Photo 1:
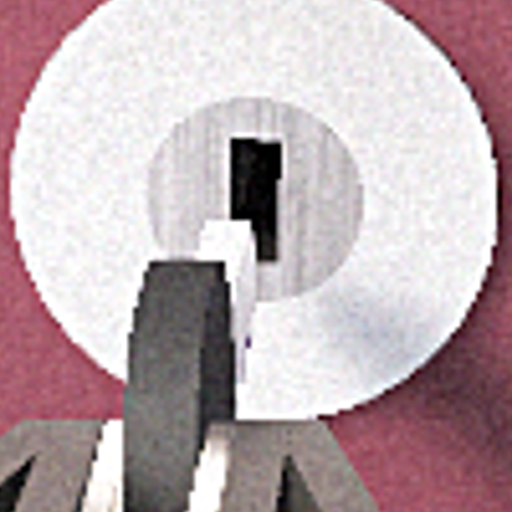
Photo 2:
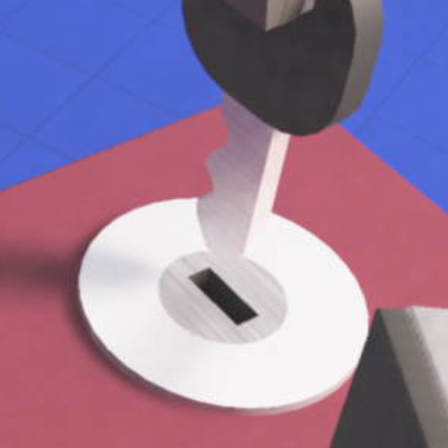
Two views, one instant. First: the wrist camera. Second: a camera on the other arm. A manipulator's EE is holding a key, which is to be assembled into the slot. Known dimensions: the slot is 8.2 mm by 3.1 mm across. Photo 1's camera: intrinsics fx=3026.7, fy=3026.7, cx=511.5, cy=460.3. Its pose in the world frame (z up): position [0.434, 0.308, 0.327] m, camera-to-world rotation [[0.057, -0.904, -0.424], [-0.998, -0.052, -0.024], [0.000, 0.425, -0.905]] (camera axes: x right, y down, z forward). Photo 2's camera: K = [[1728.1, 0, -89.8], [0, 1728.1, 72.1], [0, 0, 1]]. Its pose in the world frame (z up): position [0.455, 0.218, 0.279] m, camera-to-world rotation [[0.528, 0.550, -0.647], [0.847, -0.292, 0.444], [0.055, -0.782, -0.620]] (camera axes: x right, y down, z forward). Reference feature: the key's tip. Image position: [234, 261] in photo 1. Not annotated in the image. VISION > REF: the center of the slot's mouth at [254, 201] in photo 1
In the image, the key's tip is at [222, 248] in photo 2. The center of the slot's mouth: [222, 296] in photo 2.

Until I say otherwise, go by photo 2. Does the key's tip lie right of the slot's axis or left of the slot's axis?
left
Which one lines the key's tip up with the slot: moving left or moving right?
right
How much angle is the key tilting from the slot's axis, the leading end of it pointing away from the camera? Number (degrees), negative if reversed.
0
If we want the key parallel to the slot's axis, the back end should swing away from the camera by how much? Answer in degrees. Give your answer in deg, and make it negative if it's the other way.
0
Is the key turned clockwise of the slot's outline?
No.
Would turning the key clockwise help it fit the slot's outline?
Yes.
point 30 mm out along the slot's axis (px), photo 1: [211, 396]
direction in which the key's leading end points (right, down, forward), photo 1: [0.00, -0.42, 0.91]
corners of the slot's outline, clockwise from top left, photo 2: [186, 277], [209, 267], [259, 316], [236, 326]
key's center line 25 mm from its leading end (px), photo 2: [266, 60]
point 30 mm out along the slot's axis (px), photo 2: [276, 73]
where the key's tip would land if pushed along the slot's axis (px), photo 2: [215, 279]
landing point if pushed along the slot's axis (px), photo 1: [240, 234]
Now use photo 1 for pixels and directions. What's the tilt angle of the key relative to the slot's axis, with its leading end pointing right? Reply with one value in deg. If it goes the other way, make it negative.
0
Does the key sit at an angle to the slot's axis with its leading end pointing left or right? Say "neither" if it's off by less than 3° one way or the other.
neither
